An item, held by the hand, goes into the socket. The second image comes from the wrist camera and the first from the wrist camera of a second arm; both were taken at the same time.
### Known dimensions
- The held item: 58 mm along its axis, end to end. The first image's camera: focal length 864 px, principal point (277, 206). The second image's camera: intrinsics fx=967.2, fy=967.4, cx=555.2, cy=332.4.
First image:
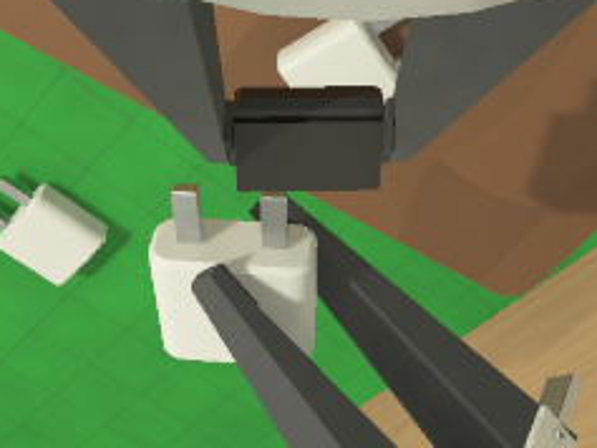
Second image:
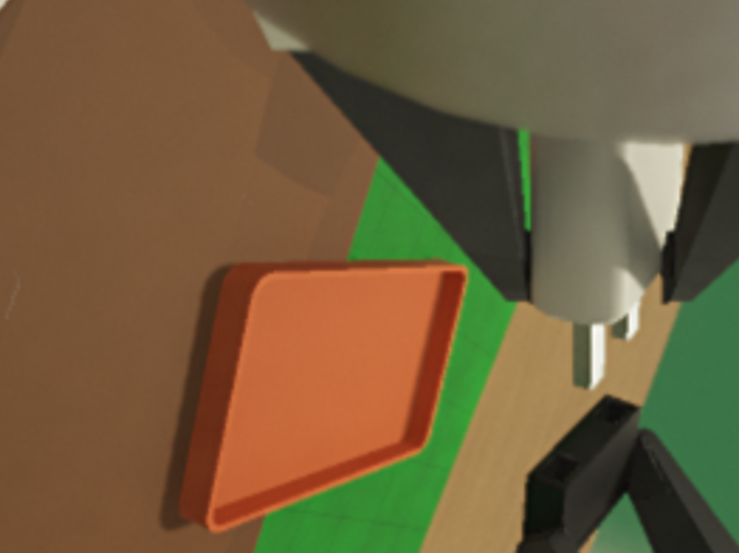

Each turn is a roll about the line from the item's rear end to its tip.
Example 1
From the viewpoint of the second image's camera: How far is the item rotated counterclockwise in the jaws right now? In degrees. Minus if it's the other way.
-22
